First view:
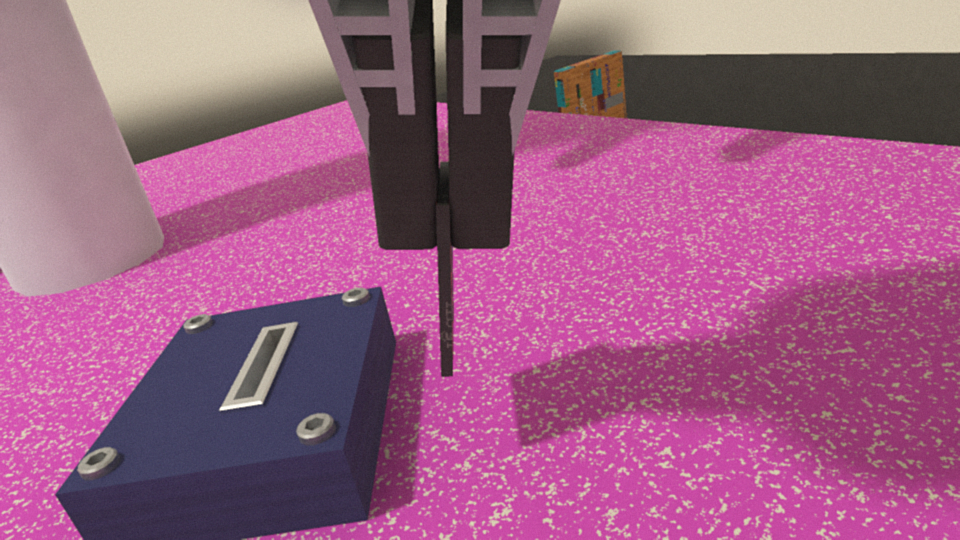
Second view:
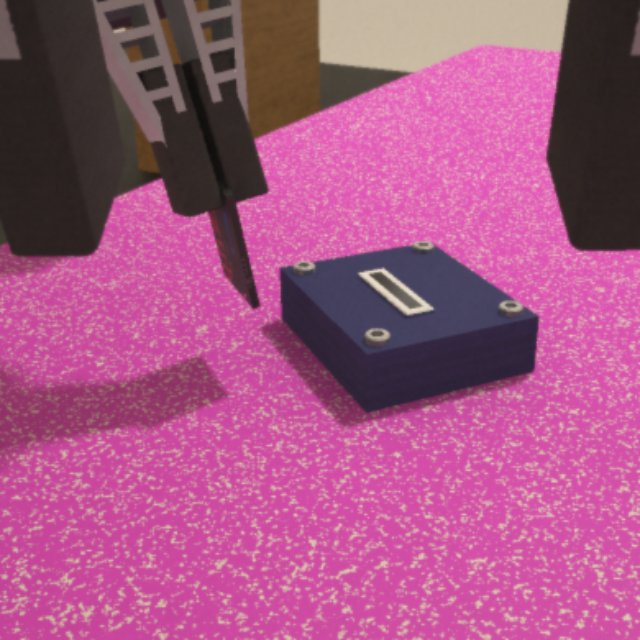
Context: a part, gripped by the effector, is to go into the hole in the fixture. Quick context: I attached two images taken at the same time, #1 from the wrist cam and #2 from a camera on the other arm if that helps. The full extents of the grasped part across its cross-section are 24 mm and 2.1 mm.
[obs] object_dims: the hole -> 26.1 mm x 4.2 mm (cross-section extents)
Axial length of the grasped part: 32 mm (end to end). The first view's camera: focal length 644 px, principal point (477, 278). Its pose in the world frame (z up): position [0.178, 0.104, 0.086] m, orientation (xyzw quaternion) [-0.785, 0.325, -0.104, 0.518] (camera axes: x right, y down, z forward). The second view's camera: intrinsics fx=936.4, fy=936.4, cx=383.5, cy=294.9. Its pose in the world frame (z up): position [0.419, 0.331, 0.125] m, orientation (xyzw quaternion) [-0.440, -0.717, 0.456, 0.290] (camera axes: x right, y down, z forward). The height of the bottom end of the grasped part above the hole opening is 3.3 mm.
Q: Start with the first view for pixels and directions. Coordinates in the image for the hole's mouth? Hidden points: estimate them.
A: (261, 360)
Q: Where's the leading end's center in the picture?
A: (448, 341)
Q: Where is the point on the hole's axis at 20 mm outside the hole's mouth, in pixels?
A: (229, 277)
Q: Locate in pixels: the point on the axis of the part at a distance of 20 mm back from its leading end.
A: (445, 245)
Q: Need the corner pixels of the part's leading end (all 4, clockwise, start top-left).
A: (443, 311), (453, 311), (453, 377), (441, 377)
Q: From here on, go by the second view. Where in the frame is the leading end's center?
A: (241, 290)
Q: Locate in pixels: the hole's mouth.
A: (394, 289)
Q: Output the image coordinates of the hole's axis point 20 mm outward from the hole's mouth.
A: (396, 221)
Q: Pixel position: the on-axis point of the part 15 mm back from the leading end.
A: (229, 240)
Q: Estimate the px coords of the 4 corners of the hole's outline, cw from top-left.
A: (367, 273), (380, 271), (423, 306), (409, 309)
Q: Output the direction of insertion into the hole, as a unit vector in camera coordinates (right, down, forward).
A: [-0.01, 0.91, 0.42]
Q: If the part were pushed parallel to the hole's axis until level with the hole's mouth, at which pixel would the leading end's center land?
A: (242, 301)
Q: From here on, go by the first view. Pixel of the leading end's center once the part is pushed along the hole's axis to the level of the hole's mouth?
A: (451, 355)
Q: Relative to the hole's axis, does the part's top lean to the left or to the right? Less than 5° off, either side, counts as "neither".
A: right
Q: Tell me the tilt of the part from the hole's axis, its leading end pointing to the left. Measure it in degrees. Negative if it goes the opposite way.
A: 9.7
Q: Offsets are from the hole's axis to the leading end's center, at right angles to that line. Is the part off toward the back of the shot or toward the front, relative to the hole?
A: Toward the front
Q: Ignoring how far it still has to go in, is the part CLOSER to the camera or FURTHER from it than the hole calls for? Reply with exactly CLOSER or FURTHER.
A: CLOSER
